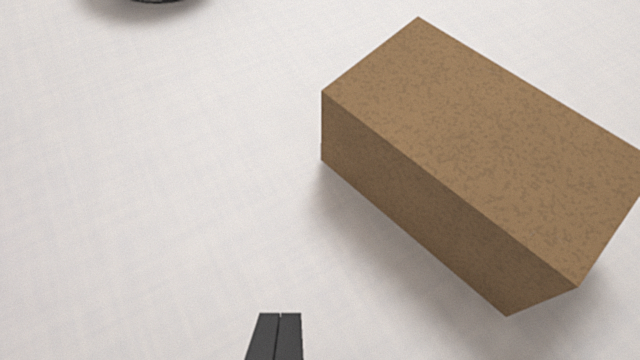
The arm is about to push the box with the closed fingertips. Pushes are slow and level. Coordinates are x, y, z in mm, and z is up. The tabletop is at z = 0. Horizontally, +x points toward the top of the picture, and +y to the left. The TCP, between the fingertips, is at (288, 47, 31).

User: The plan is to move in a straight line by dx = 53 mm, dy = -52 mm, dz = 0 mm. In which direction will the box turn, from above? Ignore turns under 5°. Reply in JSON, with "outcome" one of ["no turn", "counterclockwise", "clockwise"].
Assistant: {"outcome": "no turn"}
